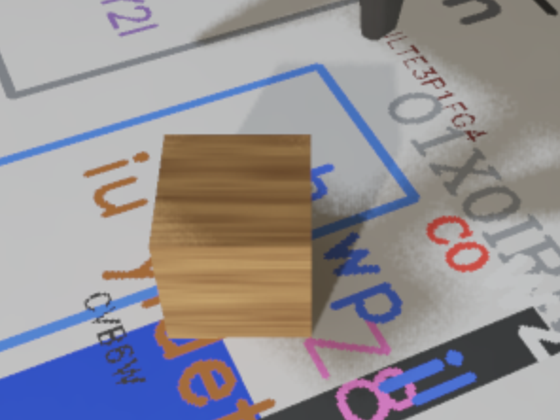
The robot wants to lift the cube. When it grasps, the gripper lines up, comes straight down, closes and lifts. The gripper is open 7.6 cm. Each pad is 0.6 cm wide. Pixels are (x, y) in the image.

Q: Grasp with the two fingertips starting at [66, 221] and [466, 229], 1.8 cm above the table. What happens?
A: It's held firmly, and lifts cleanly.
